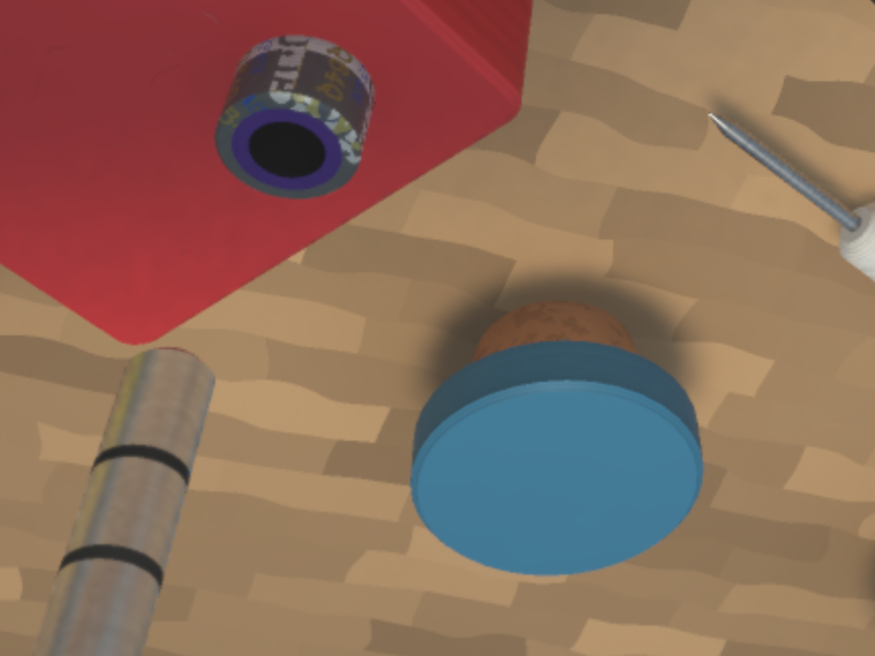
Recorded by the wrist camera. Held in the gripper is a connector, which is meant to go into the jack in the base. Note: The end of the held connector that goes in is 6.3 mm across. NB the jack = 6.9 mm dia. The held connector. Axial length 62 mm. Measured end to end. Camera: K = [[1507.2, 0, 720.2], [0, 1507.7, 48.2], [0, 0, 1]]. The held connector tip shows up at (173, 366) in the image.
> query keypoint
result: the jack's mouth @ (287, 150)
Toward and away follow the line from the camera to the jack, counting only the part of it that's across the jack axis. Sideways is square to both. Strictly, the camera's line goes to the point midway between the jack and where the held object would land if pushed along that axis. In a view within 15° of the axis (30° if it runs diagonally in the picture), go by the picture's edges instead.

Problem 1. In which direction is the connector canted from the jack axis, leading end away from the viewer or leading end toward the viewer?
Toward
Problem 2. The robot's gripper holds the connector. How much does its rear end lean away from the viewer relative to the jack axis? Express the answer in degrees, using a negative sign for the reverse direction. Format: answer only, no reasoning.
1.5
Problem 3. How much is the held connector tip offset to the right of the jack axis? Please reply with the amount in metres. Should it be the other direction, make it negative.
-0.0035
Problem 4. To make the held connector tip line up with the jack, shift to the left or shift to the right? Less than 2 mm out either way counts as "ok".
Right
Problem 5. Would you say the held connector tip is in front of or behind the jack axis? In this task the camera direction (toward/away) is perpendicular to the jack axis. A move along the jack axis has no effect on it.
In front
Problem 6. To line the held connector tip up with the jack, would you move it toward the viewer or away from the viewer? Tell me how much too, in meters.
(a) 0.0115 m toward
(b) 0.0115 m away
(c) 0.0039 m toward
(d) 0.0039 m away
d
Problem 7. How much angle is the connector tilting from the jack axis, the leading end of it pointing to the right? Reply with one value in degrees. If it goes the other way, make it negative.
-1.4
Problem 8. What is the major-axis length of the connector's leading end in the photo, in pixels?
63 px
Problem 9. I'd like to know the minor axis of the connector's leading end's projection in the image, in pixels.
37 px
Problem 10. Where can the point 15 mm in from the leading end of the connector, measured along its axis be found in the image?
(118, 550)
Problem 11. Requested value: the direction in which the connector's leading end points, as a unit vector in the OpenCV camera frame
[-0.04, -0.64, 0.77]
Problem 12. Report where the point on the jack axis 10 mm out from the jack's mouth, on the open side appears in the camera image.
(263, 228)
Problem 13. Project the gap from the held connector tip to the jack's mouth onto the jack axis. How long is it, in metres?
0.0290 m
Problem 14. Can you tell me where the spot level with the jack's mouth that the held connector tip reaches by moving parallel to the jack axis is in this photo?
(257, 108)
